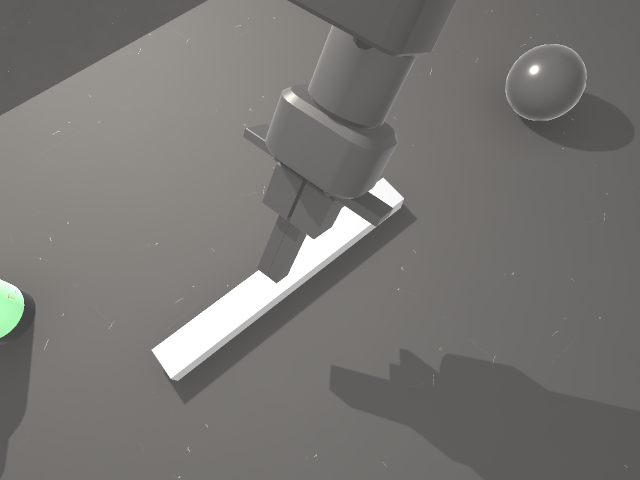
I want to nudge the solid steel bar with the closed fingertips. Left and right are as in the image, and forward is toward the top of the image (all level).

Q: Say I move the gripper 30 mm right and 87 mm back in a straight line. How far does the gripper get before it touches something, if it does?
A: All the way
